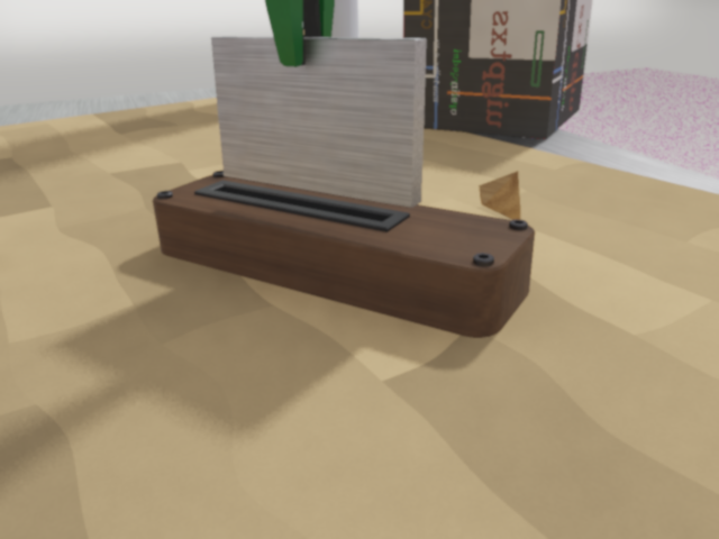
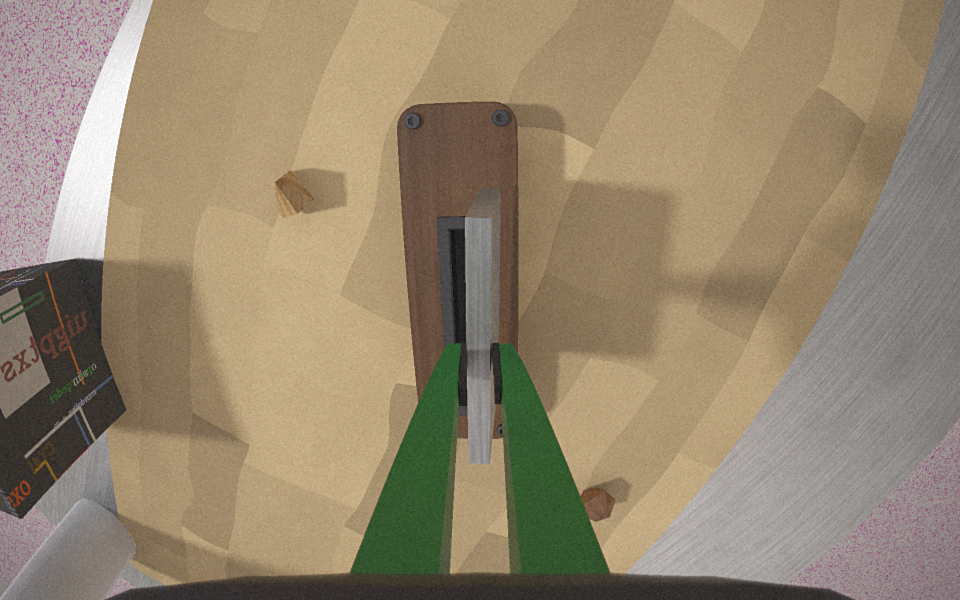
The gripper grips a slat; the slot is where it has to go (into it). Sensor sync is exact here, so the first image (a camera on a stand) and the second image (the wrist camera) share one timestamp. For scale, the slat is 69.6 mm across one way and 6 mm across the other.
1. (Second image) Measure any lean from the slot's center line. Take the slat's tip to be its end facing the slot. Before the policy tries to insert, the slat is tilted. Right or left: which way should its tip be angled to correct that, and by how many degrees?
Left, 3 degrees
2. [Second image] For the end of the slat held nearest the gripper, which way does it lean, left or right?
left
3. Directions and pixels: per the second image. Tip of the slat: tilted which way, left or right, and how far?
3° to the right
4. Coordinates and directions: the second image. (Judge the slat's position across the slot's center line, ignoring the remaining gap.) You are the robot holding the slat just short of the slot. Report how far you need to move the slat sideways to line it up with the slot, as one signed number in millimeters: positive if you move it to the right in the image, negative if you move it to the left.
-7.9 mm
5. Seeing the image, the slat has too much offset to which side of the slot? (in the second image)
The right
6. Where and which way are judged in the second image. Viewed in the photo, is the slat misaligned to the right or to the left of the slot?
Right
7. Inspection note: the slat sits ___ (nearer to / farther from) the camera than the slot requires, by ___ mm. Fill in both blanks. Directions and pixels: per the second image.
Nearer to, 16.9 mm
